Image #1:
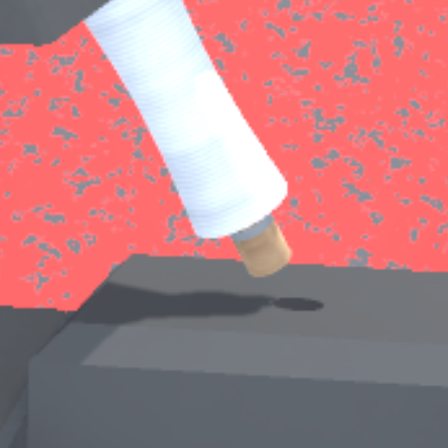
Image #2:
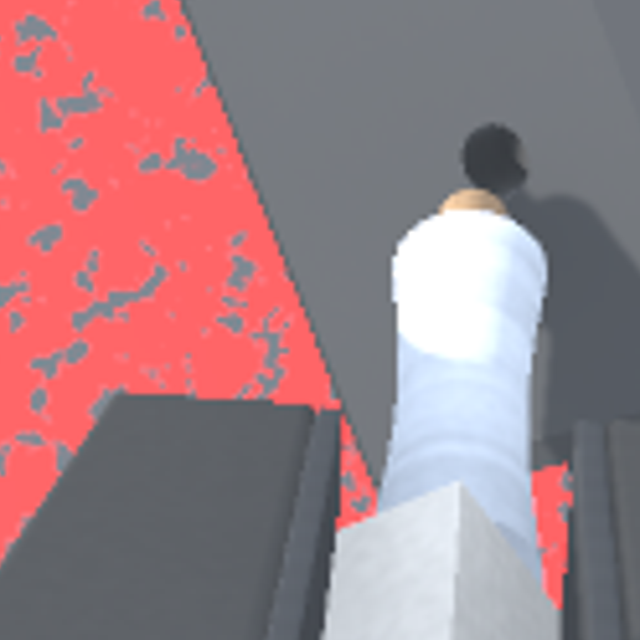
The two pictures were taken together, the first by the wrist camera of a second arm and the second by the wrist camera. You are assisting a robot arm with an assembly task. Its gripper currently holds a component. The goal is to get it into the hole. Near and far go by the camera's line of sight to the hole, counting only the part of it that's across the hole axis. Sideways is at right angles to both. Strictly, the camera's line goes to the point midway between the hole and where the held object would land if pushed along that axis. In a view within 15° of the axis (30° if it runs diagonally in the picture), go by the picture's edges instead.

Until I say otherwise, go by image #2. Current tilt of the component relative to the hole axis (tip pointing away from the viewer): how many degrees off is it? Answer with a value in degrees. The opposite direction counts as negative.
15

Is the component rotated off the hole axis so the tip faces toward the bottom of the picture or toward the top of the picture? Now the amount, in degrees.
29° up

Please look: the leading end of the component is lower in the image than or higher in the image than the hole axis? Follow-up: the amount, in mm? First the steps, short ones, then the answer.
Tip at [473, 215], hole at [495, 160]
Gap along the axis ≈ 3.0 mm
Pushed straight in, it lands at [500, 202]
Its miss has a component of 40.2 px toward the bottom of the picture
Scale that way ≈ 17.84 px/mm
Offset = 40.2 / 17.84 = 2.3 mm
Final answer: 2.3 mm lower

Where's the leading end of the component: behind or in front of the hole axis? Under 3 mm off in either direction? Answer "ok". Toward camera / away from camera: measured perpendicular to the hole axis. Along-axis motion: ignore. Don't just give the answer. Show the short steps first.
Image #2: tip at [473, 215], hole at [495, 160]
Image #1: tip at [271, 263], hole at [297, 304]
Let g be the gap along the axis, d the offset away from image #2's camera, and s the offset downward in image #2
s ≈ 2.3 mm
In image #2 it looks 2.3 mm out along the axis: 0.53 g + 0.85 d - 0.02 s = 2.3
In image #1 it looks 3.1 mm out along the axis: 0.97 g + 0.24 d - 0.02 s = 3.1
Solving: g = 3.0 mm, d = 0.9 mm
Final answer: ok
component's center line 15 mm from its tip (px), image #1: [183, 100]
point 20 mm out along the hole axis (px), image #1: [313, 47]
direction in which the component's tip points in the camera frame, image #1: [0.42, 0.81, 0.40]
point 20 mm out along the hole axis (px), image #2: [289, 252]
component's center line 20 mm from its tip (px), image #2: [459, 456]
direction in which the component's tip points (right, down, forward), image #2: [0.01, -0.55, 0.83]
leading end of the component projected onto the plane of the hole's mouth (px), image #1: [269, 300]

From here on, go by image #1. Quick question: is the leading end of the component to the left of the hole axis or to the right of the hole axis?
left

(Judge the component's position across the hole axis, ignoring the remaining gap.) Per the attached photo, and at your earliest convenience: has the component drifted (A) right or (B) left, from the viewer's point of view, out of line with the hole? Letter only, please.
B
